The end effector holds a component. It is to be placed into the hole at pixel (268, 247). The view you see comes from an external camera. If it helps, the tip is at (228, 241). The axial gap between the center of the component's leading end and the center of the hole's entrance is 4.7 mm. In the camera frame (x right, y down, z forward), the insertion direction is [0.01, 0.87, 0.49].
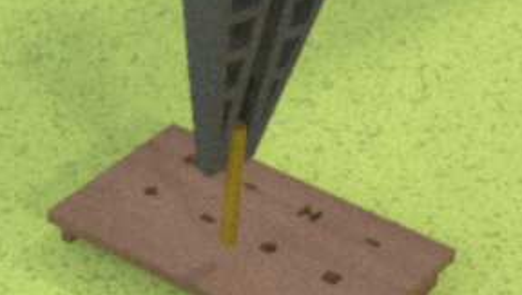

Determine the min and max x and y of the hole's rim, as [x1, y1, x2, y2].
[259, 241, 277, 252]
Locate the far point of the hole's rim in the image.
(268, 241)
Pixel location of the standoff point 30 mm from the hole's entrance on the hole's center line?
(275, 146)
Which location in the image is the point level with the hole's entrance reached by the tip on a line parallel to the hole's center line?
(227, 257)
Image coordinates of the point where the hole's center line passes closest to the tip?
(269, 232)
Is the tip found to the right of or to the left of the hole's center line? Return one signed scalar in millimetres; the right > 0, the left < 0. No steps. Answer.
-10
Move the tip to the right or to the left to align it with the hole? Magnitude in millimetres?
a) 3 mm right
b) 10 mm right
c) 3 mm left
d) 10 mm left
b
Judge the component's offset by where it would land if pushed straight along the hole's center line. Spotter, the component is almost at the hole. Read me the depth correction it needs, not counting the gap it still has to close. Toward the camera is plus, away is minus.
-5 mm
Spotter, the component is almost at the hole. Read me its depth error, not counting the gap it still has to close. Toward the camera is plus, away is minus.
+5 mm
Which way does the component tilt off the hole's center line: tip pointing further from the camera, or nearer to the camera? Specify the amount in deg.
0 degrees
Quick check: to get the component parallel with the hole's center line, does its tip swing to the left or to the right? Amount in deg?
Right, 1 degree
